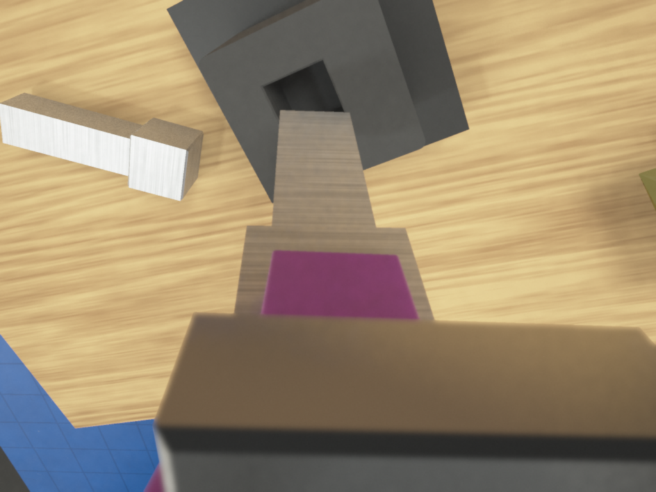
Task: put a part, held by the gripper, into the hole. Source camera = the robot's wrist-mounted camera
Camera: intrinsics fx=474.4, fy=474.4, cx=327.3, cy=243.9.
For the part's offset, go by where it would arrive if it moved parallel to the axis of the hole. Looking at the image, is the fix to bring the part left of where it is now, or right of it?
The fix is to bring it left.
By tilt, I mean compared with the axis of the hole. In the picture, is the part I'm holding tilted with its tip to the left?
Yes
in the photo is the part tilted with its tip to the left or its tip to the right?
left
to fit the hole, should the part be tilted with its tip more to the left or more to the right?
right
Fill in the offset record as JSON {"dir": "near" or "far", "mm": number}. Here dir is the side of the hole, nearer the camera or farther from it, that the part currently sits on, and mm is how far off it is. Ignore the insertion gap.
{"dir": "far", "mm": 4}
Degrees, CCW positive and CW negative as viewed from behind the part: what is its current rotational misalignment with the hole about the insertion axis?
-27°
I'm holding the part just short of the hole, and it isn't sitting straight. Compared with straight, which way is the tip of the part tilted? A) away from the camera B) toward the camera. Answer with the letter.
B
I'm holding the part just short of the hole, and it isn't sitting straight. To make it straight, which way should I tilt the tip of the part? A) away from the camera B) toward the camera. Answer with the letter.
A
